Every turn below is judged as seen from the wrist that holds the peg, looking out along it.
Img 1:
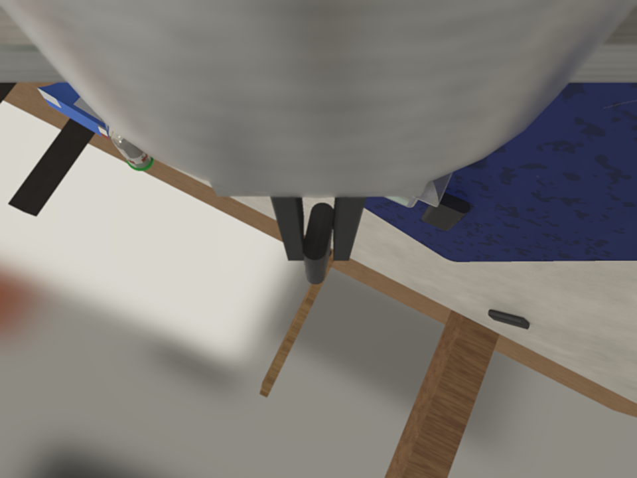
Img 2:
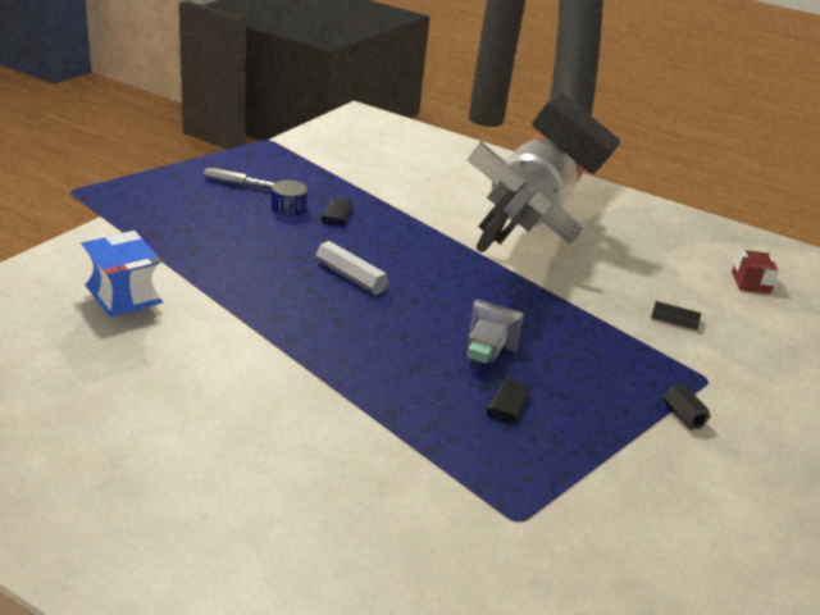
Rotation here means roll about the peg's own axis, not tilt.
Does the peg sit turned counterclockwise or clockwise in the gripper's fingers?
Clockwise
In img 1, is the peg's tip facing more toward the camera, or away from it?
Away
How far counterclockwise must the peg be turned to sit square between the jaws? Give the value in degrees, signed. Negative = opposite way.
11
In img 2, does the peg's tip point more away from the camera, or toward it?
Toward
